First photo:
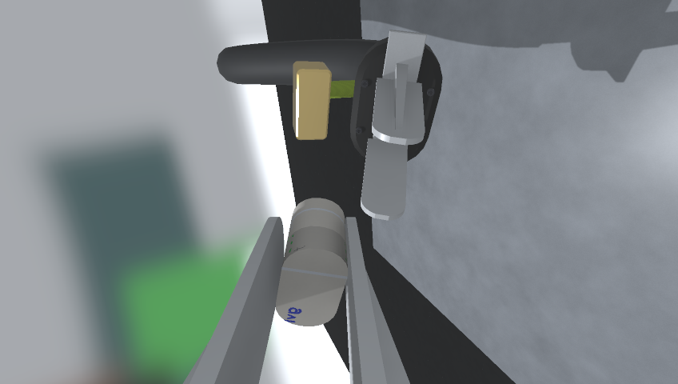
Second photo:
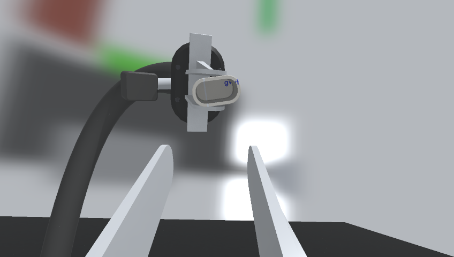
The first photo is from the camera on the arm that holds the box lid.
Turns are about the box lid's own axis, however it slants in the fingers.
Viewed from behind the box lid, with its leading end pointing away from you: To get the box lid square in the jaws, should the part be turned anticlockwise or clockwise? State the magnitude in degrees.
Anticlockwise, 11°
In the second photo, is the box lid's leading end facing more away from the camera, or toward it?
Toward
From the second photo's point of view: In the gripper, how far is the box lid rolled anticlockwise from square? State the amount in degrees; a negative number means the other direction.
+11
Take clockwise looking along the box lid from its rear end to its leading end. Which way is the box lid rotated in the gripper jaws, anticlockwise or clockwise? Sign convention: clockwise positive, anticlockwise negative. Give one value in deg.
+11
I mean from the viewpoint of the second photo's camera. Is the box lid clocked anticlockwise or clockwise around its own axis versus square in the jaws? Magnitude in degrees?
Anticlockwise, 11°
